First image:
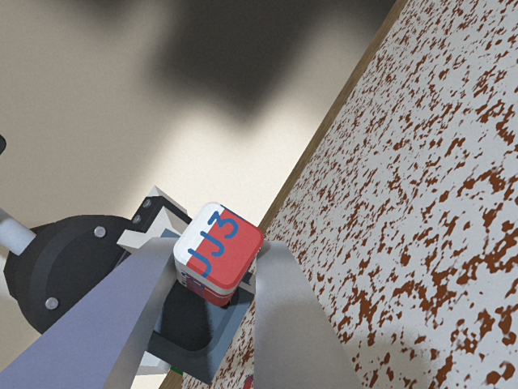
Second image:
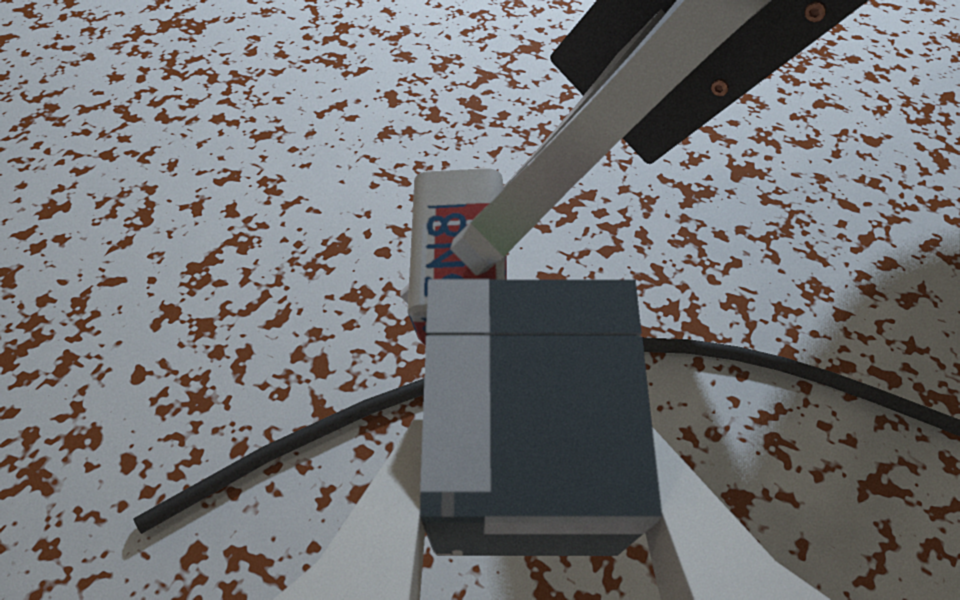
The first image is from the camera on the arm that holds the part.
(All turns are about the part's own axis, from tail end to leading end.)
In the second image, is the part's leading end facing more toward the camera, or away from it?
Toward
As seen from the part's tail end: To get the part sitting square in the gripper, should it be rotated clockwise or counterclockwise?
Counterclockwise
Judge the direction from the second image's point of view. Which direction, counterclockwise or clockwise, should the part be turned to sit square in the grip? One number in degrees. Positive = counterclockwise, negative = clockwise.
-30
